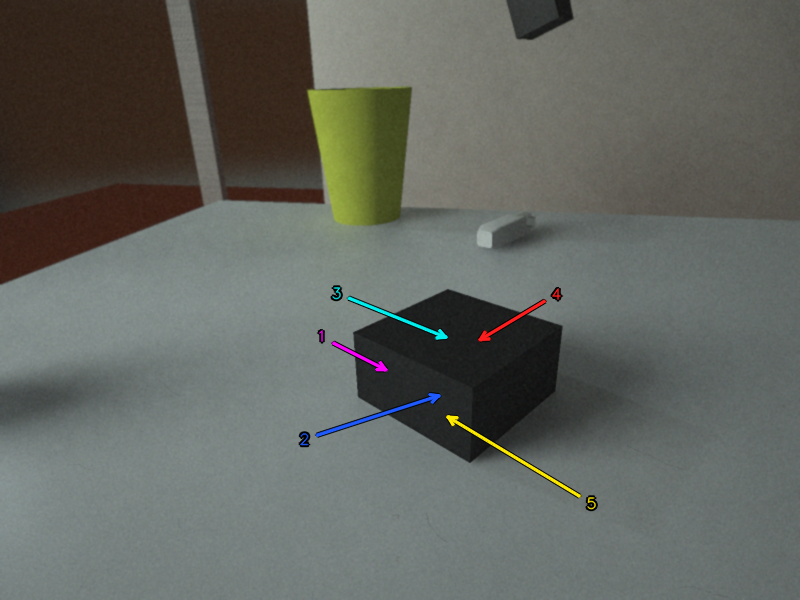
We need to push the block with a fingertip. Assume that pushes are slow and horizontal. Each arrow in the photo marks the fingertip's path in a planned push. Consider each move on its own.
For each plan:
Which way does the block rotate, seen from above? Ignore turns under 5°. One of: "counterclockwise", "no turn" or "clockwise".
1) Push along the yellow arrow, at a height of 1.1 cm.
clockwise
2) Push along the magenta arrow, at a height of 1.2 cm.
counterclockwise
